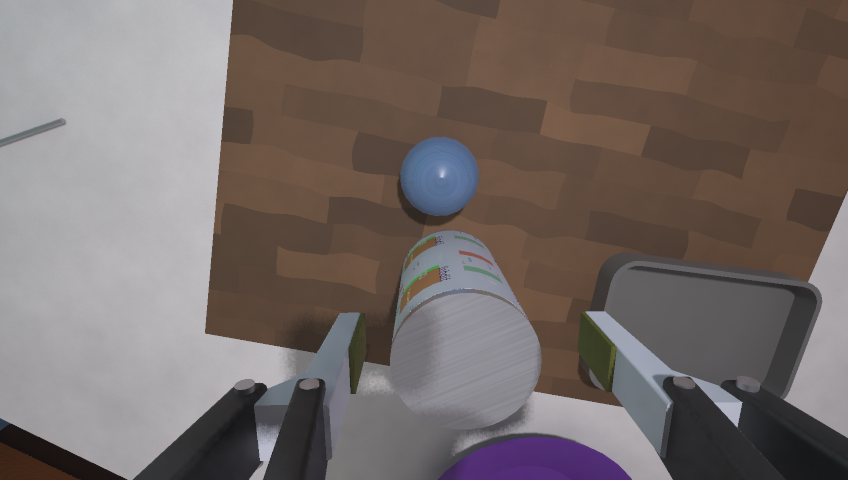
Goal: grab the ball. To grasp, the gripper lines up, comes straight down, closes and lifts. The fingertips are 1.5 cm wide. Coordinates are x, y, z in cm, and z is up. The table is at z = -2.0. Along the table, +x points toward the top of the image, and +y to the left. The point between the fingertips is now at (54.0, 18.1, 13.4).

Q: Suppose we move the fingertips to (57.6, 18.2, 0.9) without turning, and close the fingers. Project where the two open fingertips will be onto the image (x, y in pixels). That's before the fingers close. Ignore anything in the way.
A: (387, 186) and (510, 186)

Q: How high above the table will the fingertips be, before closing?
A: 2.9 cm

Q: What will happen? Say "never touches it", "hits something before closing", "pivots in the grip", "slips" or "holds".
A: holds
